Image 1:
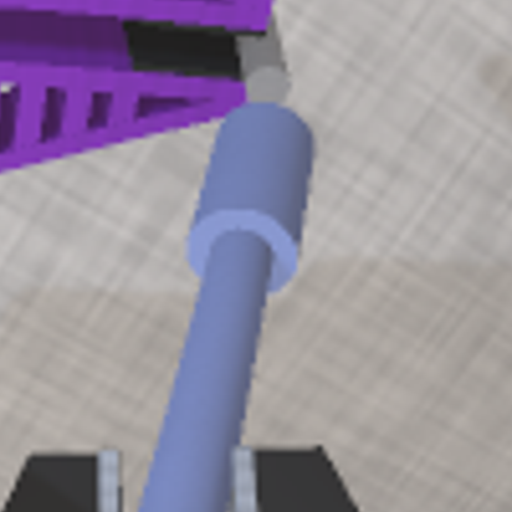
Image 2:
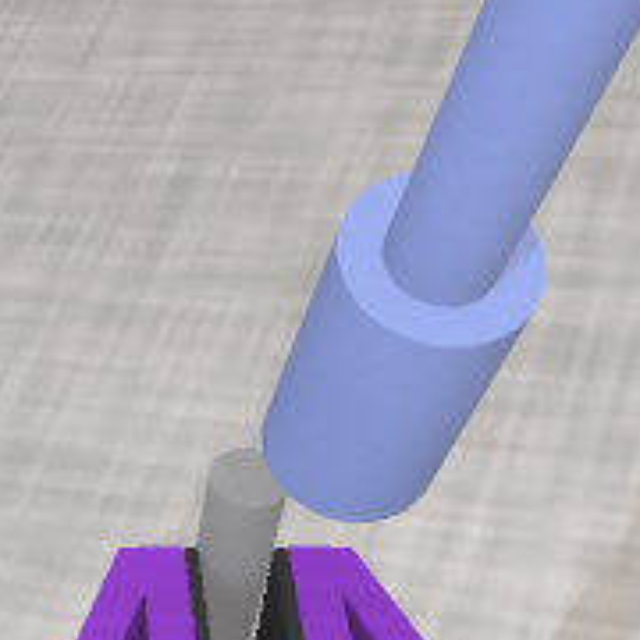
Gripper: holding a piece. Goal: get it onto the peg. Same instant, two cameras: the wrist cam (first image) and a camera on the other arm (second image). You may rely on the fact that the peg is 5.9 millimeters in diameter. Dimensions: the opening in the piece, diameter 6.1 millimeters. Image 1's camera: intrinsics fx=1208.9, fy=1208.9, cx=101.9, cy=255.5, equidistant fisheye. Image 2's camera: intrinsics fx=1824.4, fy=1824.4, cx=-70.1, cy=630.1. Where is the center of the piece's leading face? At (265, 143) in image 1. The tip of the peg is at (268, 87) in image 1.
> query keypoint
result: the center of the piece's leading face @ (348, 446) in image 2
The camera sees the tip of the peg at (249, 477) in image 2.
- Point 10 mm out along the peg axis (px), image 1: (276, 129)
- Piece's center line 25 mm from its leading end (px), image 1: (239, 263)
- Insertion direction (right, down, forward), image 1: [0.01, -0.63, 0.78]
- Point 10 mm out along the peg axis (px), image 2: (269, 383)
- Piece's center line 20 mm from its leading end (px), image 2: (425, 289)
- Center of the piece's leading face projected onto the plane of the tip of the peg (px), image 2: (342, 466)
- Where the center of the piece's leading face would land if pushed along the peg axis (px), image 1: (264, 133)
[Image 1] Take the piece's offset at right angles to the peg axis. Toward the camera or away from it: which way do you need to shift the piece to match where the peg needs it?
Toward
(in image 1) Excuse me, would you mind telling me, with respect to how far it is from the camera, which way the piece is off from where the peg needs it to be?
Too far from the camera
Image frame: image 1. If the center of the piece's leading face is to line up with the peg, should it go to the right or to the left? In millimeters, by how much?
1.7 mm right
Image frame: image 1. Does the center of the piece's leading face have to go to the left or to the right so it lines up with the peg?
Right
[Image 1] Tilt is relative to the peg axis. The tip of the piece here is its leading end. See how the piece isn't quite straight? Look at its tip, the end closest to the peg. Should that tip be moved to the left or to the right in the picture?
Left
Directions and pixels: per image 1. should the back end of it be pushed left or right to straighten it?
right
